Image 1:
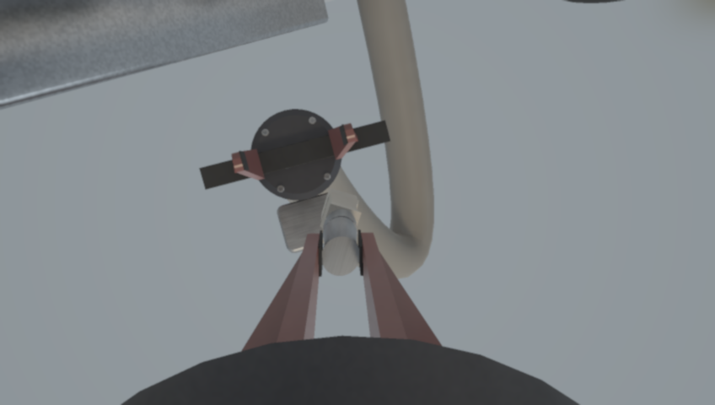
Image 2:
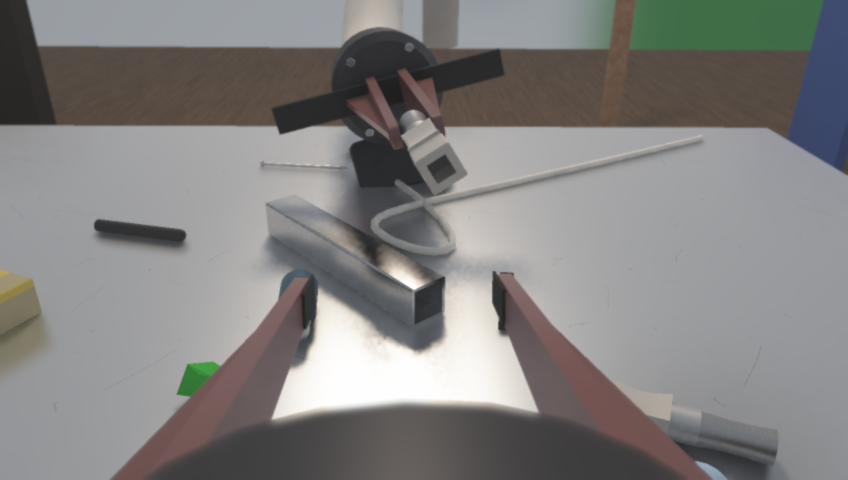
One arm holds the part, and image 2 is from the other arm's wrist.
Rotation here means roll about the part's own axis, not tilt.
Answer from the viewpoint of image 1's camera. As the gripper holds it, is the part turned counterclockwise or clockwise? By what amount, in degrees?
18 degrees clockwise
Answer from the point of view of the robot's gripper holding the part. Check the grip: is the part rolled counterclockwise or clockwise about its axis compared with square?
clockwise
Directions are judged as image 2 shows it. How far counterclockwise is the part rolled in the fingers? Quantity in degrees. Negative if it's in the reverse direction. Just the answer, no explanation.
18
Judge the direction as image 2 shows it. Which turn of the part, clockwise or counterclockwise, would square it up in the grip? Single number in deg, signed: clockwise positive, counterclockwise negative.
18
